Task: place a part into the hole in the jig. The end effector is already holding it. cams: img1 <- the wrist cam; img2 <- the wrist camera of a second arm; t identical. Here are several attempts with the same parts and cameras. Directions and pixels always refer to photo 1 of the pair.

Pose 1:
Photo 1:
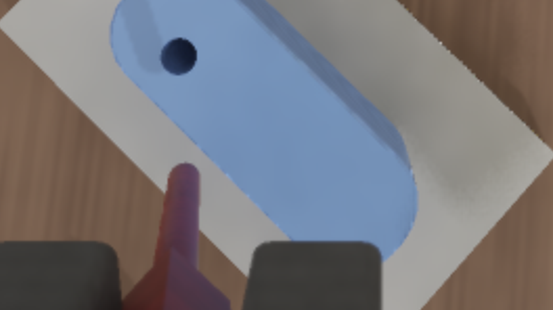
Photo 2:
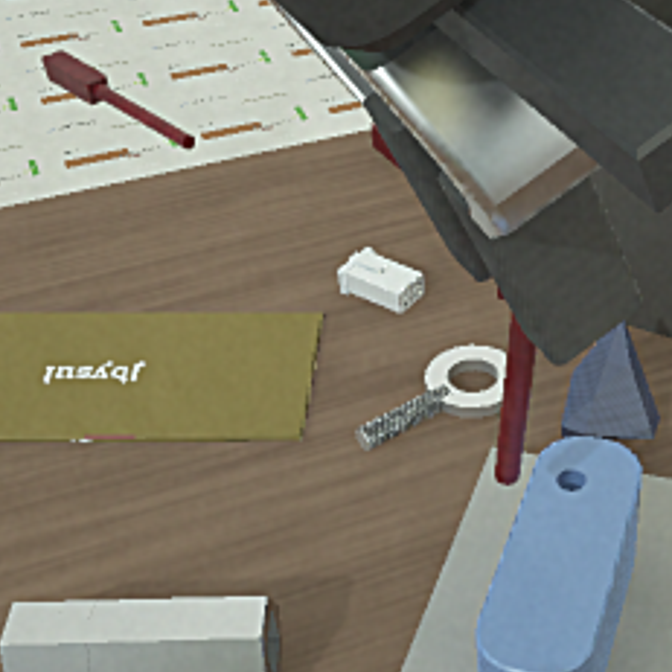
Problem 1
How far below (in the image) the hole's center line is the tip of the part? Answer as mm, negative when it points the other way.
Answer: 15.6
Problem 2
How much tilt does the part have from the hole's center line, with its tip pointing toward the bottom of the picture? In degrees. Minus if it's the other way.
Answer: 1
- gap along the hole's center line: 12.2 mm

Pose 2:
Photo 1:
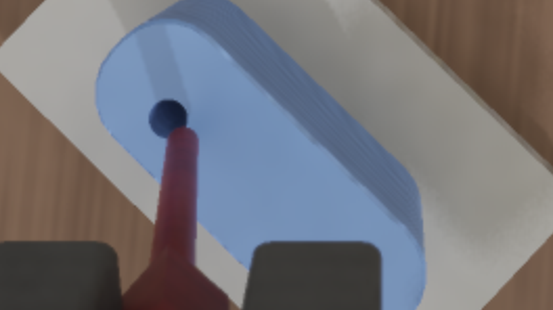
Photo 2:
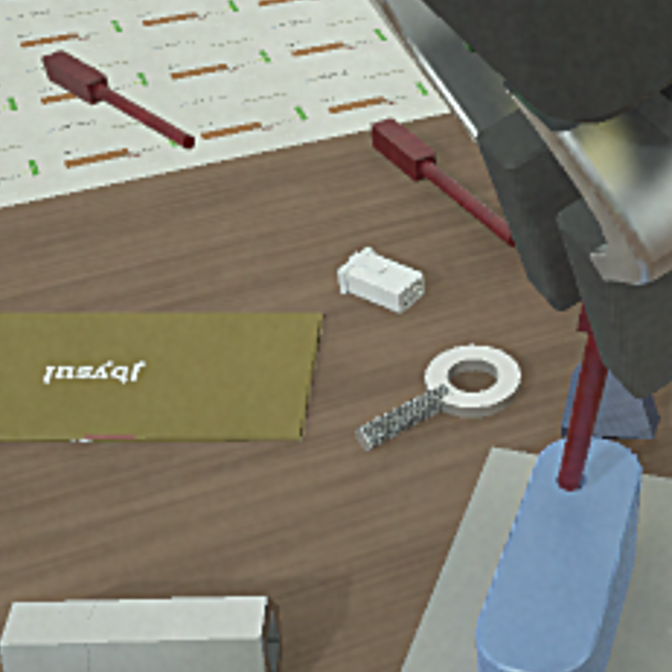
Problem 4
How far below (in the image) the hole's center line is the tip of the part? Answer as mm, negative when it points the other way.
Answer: 2.4
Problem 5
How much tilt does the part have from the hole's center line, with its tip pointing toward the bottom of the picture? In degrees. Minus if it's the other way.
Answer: 0
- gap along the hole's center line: 3.5 mm

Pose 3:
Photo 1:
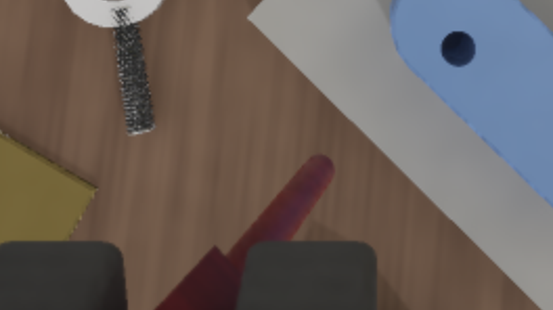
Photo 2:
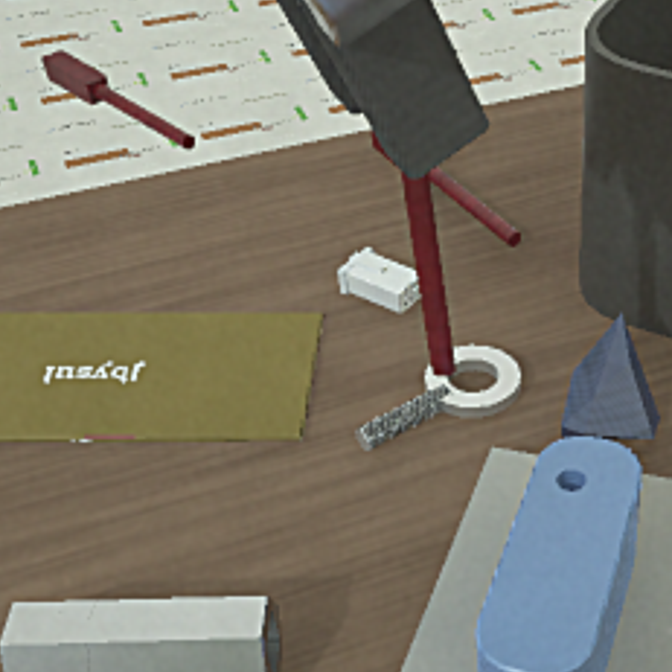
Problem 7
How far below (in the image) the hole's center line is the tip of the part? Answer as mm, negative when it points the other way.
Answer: 15.0
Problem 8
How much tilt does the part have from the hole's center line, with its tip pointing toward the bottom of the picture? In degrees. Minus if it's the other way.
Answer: 0
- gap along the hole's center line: 17.2 mm

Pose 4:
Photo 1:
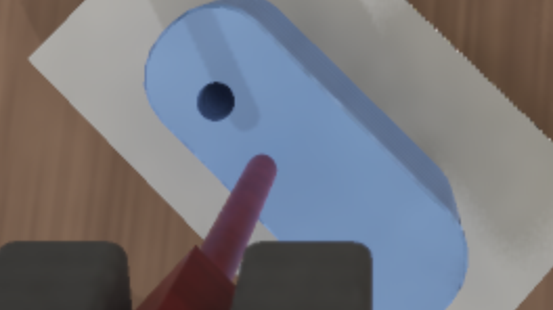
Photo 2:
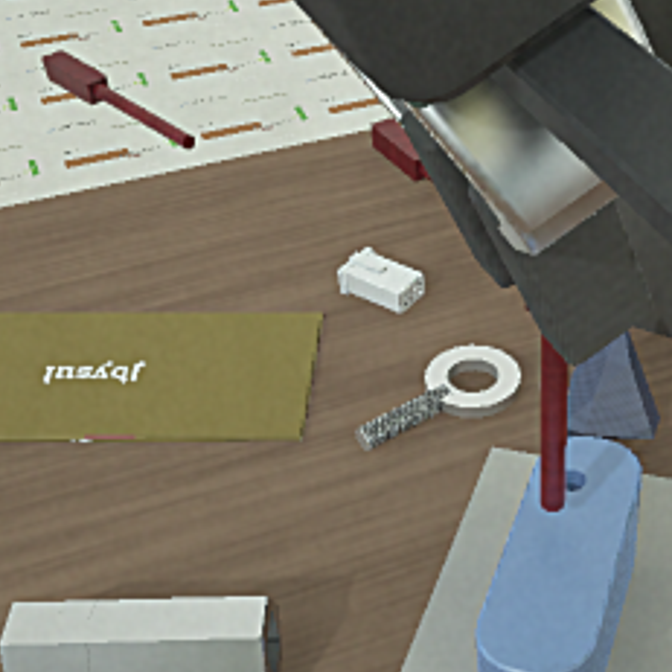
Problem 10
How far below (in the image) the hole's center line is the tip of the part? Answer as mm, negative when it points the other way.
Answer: 8.7
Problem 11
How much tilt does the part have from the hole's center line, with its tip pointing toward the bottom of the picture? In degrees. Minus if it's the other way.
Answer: 0
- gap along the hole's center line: 5.3 mm

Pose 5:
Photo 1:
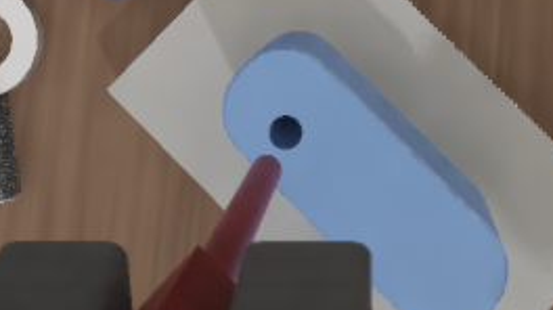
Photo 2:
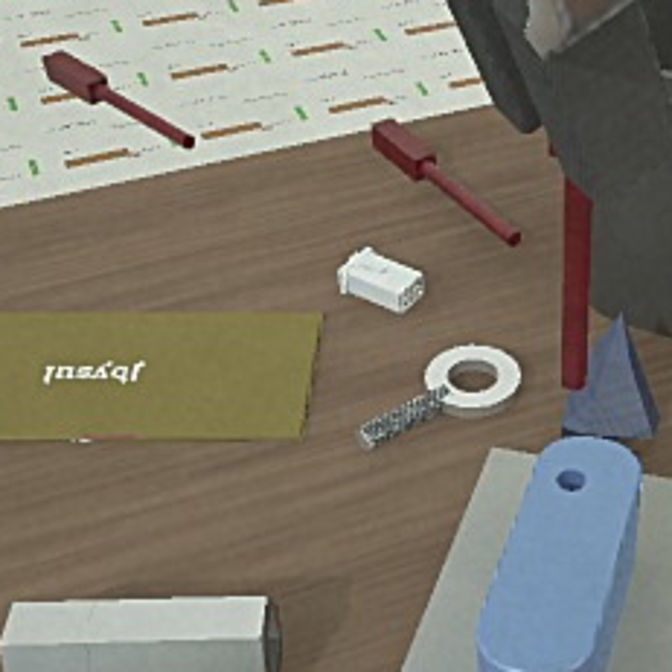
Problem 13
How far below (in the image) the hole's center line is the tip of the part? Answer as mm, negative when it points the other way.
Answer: 0.0
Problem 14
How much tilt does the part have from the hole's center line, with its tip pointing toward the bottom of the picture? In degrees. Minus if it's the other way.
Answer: 0
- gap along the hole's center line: 24.3 mm

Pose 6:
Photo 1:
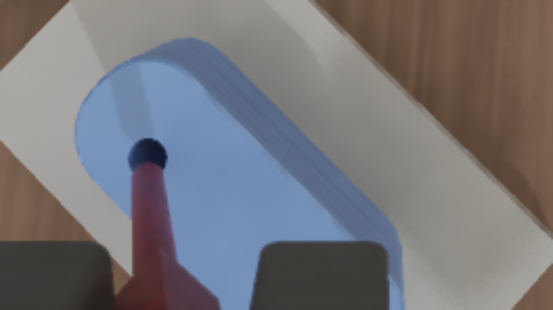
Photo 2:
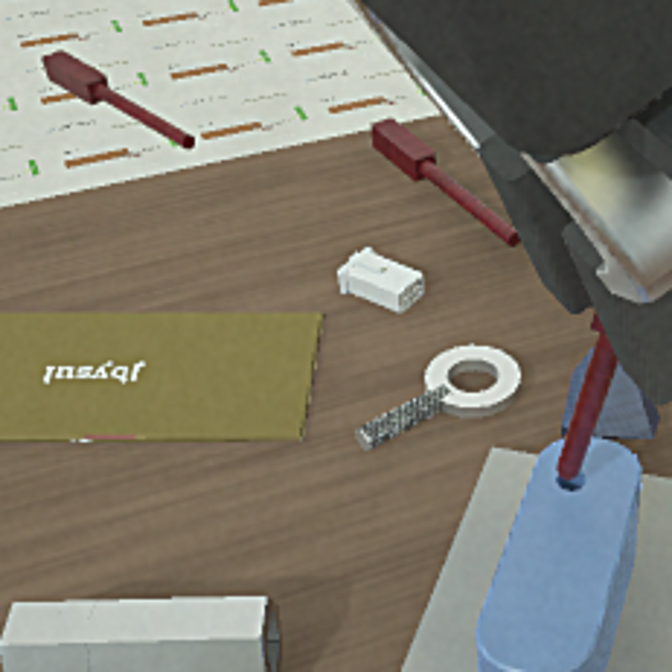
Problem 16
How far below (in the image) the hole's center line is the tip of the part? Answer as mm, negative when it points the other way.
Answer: 1.6
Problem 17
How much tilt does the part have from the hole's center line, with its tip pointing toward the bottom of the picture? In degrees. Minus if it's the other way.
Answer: 1
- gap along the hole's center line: 5.0 mm
